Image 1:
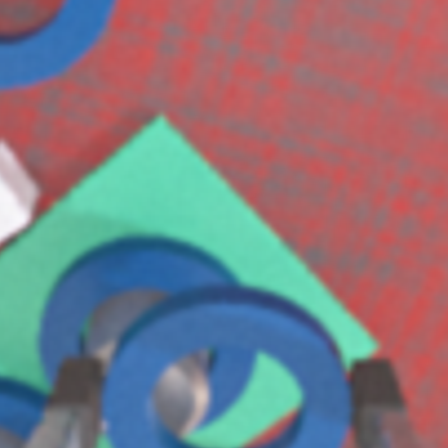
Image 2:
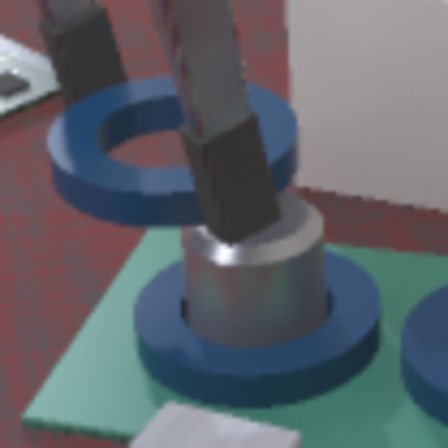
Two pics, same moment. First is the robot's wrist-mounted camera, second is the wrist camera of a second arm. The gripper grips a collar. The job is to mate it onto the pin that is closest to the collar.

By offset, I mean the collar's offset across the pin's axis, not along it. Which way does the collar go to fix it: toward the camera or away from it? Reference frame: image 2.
Toward the camera, 9.5 mm.
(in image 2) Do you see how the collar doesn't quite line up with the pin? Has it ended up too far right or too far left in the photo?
It's ended up too far left.
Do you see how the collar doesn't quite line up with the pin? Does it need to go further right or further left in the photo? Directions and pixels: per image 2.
It needs to go further right.
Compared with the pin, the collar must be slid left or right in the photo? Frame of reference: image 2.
Right
